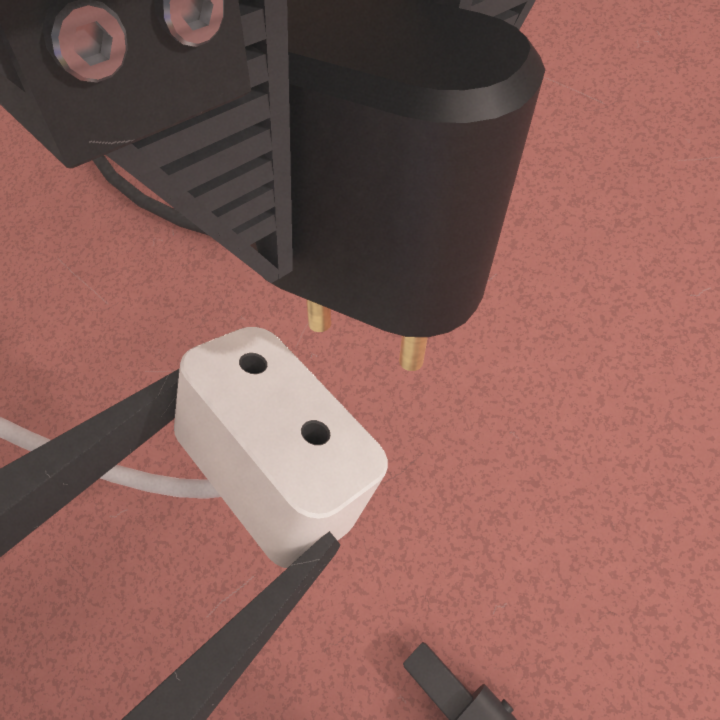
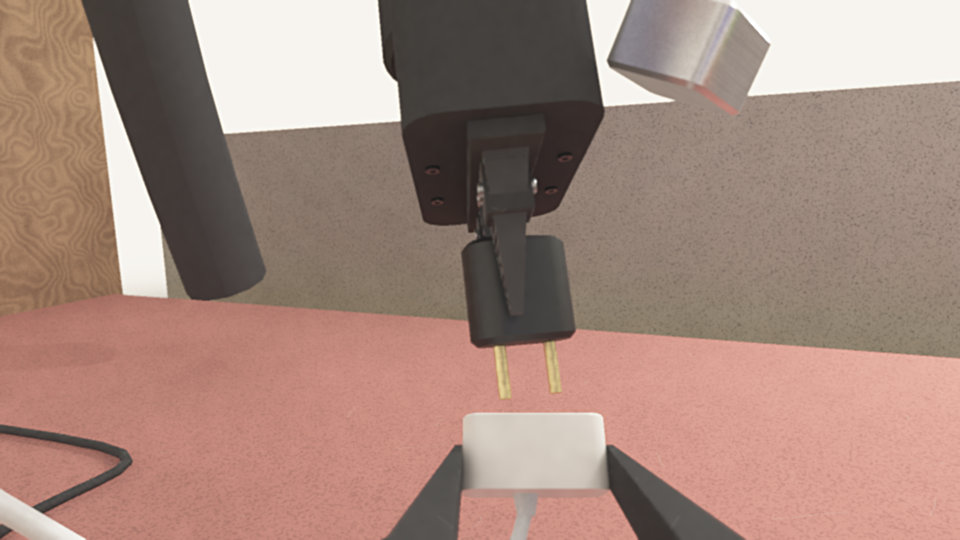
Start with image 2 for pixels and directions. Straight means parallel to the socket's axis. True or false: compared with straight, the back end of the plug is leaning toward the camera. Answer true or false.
true
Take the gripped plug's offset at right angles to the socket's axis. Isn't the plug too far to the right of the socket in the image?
Yes
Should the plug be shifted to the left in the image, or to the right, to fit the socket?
It should be shifted to the left.
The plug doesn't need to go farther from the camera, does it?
No, it doesn't.
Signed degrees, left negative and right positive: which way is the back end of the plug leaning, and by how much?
-5°
